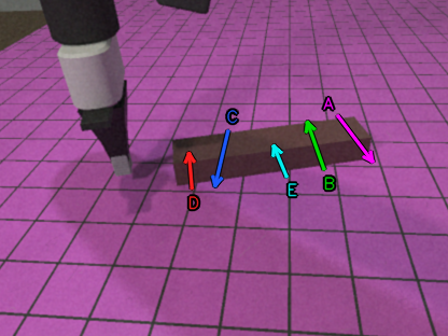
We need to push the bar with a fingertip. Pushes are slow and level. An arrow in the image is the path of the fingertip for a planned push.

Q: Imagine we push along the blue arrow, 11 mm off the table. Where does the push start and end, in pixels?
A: From (228, 131) to (215, 185)

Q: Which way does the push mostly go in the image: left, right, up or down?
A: down

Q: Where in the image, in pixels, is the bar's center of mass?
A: (270, 149)

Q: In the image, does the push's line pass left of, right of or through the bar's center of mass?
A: Left of it

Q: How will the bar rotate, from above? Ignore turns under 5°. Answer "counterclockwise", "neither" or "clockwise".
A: counterclockwise
